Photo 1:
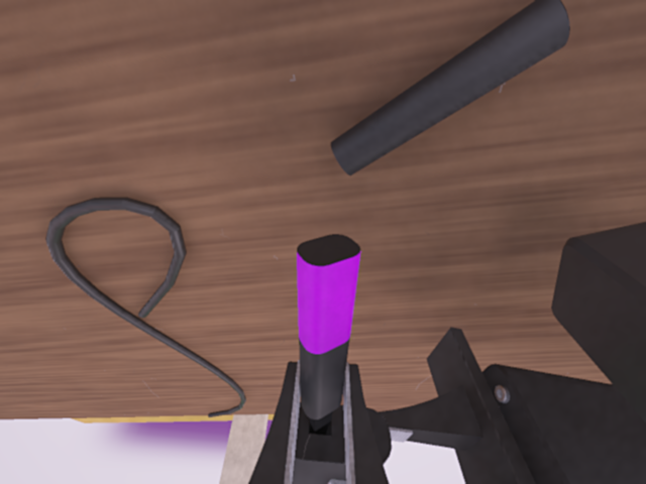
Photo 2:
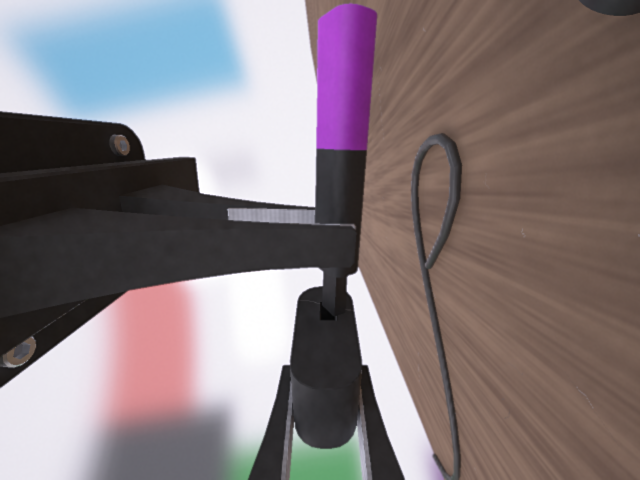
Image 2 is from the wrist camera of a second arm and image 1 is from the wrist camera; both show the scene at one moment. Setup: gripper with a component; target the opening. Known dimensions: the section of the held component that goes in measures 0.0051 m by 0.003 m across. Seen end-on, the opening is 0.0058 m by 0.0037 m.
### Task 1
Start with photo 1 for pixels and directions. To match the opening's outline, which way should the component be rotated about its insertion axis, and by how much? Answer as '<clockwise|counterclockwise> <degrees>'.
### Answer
clockwise 31
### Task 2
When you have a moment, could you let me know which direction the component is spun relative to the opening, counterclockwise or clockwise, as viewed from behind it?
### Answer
Counterclockwise
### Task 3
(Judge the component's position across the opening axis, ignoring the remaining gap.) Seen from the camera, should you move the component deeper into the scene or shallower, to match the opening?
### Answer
Shallower
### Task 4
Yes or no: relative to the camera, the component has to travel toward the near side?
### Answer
Yes
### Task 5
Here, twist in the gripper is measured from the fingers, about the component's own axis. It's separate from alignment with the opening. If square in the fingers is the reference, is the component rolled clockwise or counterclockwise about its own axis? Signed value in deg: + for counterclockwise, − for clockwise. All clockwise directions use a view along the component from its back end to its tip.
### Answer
32
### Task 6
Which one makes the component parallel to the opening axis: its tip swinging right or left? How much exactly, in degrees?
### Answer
7 degrees left
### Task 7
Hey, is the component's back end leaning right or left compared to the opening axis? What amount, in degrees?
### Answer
7 degrees left
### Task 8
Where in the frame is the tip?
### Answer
(320, 420)
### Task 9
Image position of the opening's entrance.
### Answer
(320, 426)
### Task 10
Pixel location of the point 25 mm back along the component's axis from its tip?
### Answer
(323, 363)
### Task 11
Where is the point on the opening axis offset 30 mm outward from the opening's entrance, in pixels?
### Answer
(342, 359)
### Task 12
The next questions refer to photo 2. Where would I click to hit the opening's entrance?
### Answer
(328, 310)
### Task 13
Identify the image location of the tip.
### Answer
(333, 309)
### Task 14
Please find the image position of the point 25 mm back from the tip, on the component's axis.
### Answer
(338, 200)
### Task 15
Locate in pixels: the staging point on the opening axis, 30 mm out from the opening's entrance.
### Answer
(330, 180)
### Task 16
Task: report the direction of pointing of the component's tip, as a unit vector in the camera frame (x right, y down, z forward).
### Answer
[-0.03, 0.94, 0.33]
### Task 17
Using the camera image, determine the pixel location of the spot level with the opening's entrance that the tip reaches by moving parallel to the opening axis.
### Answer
(333, 310)
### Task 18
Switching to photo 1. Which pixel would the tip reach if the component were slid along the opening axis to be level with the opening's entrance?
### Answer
(320, 421)
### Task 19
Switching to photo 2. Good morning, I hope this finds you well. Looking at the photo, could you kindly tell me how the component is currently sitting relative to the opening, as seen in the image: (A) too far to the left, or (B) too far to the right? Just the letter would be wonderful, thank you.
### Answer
B
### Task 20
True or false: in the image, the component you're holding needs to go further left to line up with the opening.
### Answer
True
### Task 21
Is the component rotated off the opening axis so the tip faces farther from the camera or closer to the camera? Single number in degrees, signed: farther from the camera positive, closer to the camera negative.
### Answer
-7
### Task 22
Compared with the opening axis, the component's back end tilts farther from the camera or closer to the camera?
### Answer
farther
